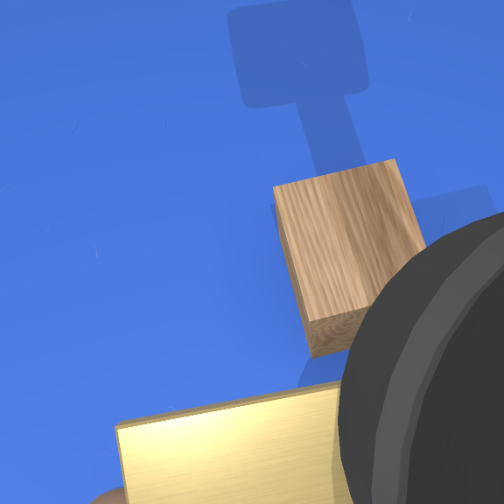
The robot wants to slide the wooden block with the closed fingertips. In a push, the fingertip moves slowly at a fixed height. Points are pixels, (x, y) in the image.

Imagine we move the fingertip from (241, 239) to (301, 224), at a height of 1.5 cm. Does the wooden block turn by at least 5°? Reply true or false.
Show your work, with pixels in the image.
In the image, it goes mostly right.
The center of mass is at (352, 261). Projected to the push's height, it's at (351, 268).
The push's line passes above the center of mass.
Pushing right, above the center of mass, turns it clockwise.
Answer: true
